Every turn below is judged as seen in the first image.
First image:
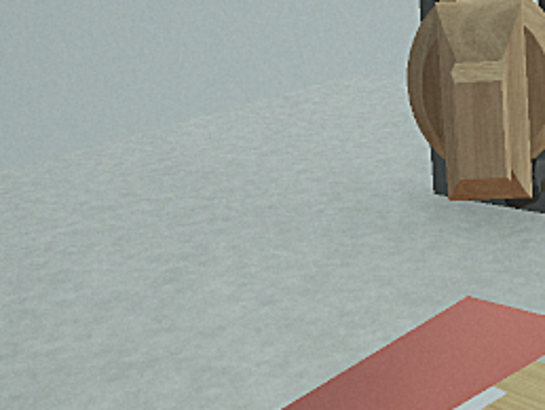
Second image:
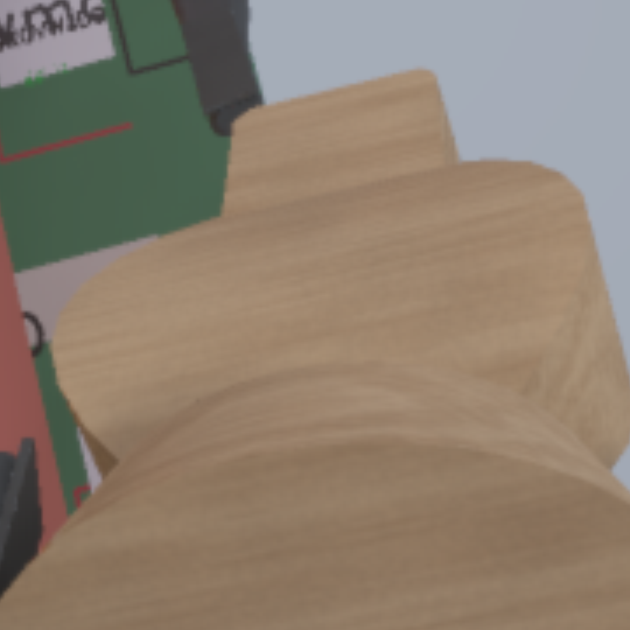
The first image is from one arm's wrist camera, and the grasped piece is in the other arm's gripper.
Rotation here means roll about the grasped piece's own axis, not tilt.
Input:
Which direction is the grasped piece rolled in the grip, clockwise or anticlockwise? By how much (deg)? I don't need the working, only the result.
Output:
16° clockwise
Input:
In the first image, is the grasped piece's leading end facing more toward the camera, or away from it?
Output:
toward
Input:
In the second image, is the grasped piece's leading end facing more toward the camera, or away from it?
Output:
away
